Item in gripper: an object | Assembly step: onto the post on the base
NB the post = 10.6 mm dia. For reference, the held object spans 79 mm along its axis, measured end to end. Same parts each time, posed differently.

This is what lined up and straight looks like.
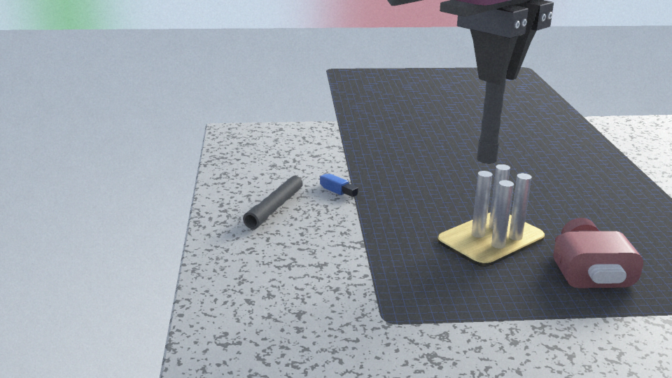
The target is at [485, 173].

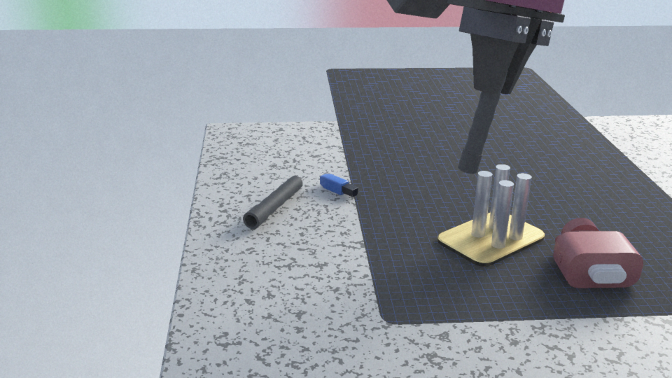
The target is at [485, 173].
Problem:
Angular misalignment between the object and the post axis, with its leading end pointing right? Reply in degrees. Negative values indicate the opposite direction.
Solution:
-10
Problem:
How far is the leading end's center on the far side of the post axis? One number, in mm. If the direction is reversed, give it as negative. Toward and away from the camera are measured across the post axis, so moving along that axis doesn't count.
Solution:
-4

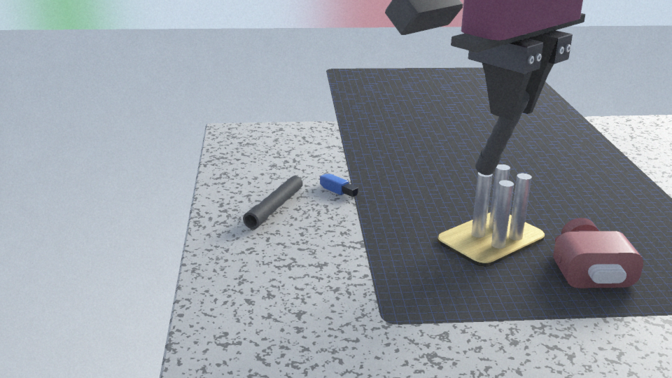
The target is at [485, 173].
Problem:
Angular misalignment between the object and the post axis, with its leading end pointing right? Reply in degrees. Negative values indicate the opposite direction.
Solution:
-13
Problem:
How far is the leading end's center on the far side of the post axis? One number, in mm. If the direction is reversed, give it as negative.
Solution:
-2

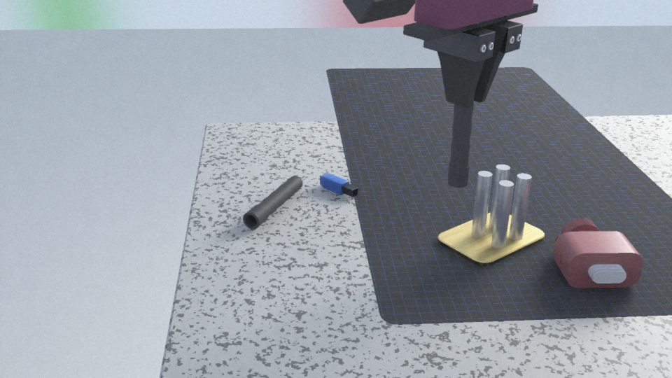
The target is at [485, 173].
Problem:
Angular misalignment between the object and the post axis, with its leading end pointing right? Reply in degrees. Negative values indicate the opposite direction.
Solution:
1
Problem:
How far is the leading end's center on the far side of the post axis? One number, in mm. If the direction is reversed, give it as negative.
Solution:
-25

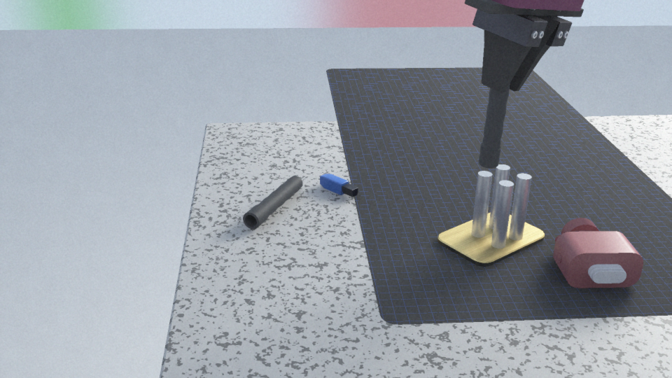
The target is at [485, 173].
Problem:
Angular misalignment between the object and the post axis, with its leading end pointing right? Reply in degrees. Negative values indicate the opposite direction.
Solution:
-2
